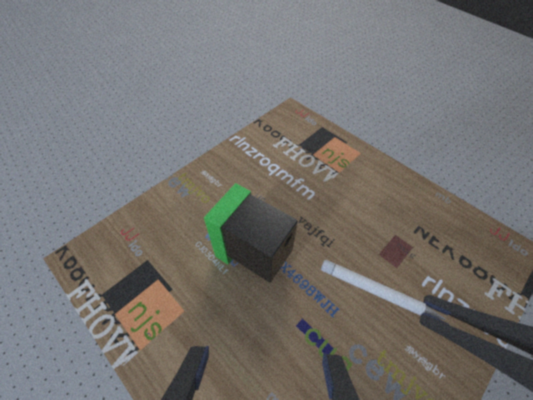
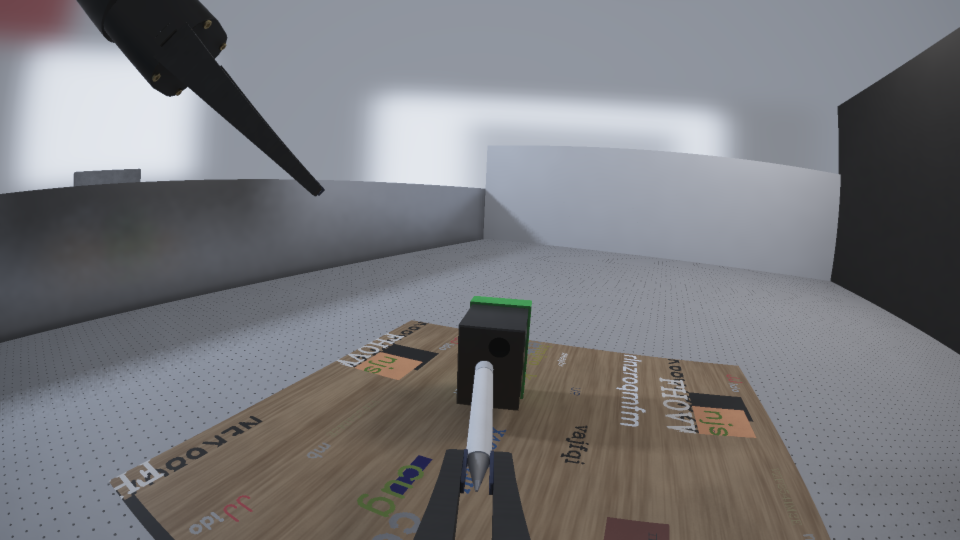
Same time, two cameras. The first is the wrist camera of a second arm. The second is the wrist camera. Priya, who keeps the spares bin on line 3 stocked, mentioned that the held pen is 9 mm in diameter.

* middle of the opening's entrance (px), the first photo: (288, 240)
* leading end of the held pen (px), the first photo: (322, 264)
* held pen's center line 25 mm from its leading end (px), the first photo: (354, 278)
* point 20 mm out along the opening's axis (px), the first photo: (309, 252)
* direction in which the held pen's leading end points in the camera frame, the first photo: [-0.90, -0.37, 0.25]
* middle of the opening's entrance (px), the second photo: (499, 347)
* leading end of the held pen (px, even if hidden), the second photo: (484, 368)
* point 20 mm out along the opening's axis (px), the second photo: (495, 361)
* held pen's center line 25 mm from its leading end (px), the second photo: (482, 391)
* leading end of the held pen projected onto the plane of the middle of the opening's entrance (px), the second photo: (492, 344)
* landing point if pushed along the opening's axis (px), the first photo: (285, 243)
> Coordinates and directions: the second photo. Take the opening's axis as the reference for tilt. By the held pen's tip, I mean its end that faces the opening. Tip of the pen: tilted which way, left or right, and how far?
7° to the left
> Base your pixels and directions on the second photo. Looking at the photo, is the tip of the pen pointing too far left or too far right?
It's pointing too far left.
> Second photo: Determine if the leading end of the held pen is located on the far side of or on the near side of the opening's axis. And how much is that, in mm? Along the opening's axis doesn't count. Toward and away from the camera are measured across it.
0 mm
